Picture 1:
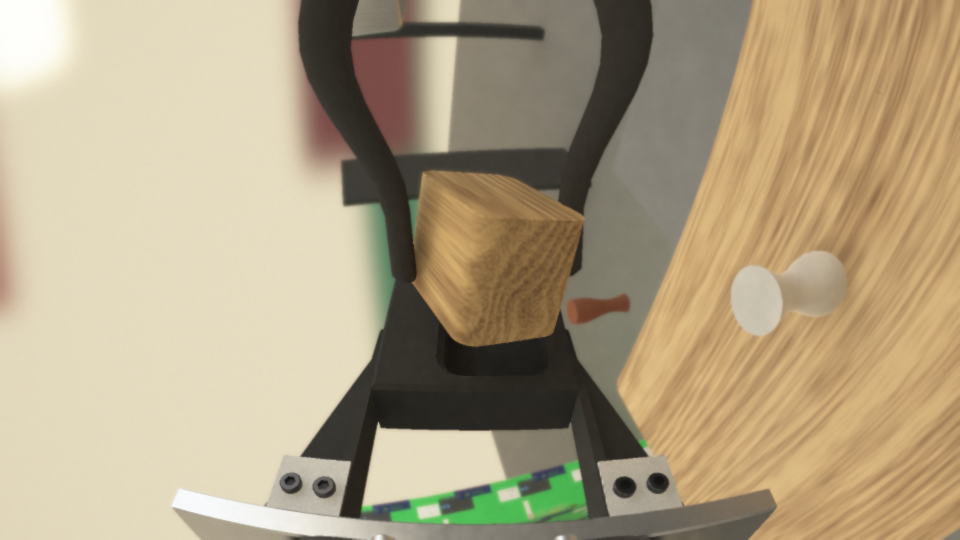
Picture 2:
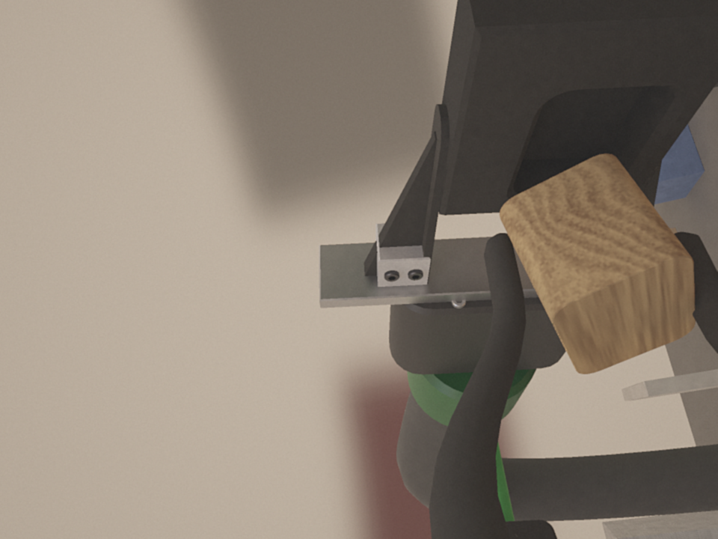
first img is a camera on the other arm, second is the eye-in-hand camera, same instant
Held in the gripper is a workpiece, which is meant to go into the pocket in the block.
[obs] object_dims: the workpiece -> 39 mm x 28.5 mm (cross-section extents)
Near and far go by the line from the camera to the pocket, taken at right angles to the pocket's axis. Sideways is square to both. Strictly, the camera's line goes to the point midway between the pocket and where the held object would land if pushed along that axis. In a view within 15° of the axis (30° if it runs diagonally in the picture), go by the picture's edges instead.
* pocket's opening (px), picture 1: [494, 321]
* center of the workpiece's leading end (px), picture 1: [477, 301]
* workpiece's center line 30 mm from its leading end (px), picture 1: [498, 193]
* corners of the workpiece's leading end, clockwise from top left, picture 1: [404, 272], [490, 268], [561, 334], [459, 349]
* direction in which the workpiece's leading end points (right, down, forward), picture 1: [-0.16, 0.90, 0.40]
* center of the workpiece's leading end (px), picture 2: [568, 223]
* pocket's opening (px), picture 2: [587, 153]
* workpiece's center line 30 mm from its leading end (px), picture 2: [627, 322]
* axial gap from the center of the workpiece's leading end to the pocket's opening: 15 mm
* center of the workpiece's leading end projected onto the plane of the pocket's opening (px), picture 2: [556, 175]
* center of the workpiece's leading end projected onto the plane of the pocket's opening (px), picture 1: [477, 341]
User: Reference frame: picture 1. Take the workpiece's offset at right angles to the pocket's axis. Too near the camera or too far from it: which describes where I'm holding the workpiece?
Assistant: Too near the camera.
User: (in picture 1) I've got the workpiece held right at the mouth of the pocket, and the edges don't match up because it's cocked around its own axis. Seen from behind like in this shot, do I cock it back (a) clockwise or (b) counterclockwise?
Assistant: a
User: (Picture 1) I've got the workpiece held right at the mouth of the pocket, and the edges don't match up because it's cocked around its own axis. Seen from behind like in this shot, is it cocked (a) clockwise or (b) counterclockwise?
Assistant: b
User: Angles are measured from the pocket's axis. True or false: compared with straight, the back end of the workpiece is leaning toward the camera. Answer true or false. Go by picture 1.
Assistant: false
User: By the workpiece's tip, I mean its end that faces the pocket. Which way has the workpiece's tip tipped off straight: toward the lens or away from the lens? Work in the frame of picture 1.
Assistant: Toward the lens, by 11°.
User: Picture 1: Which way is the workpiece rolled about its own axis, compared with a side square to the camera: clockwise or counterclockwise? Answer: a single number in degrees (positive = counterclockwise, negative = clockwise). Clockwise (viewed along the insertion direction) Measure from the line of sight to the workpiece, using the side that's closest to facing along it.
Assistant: 32
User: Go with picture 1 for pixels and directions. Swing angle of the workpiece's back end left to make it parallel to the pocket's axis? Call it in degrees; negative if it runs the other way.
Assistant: 9
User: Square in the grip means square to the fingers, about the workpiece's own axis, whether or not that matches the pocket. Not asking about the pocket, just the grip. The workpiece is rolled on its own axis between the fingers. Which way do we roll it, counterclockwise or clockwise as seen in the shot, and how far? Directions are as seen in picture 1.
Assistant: Clockwise, 27°
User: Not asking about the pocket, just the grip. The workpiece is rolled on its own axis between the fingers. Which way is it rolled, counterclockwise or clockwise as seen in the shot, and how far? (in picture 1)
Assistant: Counterclockwise, 27°
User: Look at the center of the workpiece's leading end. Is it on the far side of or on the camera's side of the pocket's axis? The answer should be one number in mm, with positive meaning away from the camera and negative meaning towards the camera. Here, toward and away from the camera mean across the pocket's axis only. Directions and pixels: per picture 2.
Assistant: 6
